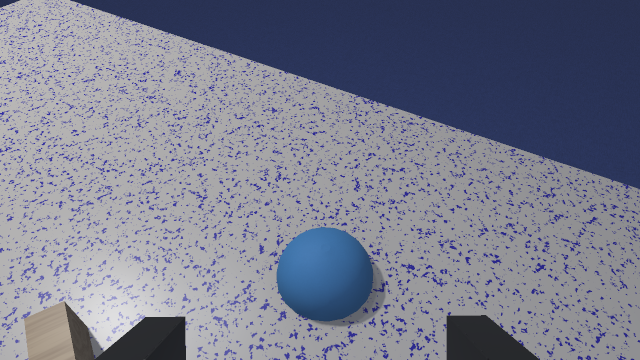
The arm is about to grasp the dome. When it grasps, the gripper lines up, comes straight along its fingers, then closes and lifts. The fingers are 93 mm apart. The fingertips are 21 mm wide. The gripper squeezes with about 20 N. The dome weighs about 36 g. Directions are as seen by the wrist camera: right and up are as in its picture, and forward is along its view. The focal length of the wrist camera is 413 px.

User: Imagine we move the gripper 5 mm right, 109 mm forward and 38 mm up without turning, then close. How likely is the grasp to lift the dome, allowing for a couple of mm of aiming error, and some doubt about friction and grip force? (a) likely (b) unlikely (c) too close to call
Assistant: b

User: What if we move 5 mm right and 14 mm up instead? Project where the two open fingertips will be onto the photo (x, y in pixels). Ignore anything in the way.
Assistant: (201, 307) and (461, 306)

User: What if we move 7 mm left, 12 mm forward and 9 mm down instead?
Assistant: (176, 358) and (417, 356)

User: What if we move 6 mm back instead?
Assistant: (179, 353) and (452, 352)

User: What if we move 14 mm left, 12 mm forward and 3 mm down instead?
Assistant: (161, 342) and (401, 340)
